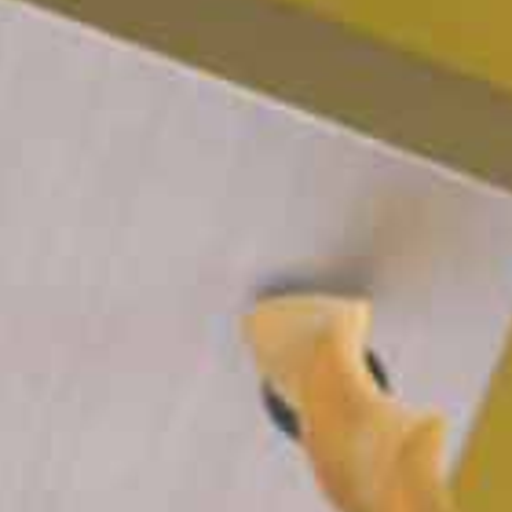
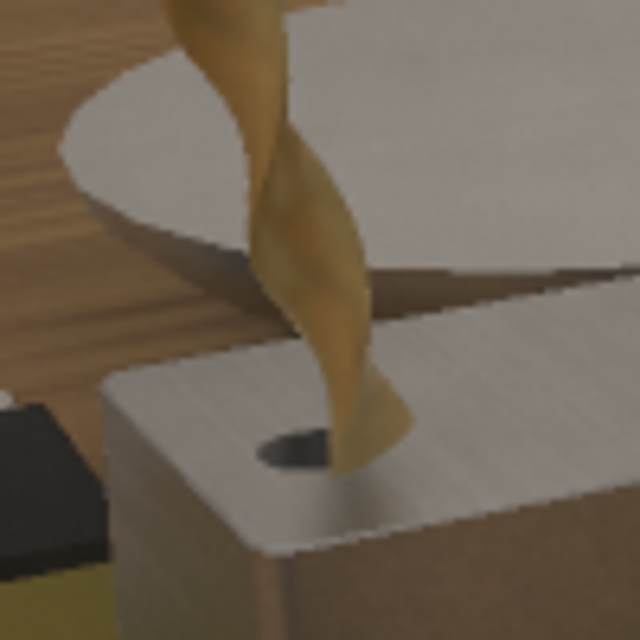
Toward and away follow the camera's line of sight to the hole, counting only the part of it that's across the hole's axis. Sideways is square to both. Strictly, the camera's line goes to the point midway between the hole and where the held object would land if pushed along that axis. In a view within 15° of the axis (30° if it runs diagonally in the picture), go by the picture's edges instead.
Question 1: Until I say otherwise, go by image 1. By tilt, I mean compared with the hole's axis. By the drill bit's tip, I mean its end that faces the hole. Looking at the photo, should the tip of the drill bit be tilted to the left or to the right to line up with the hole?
To the right.
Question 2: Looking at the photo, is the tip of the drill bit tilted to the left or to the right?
To the left.
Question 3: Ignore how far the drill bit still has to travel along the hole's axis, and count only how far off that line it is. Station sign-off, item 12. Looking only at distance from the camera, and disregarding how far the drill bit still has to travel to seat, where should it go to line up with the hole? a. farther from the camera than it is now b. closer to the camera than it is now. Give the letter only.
a
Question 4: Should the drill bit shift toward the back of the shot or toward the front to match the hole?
Toward the back
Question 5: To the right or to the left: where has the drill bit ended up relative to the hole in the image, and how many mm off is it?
To the left, 2.7 mm
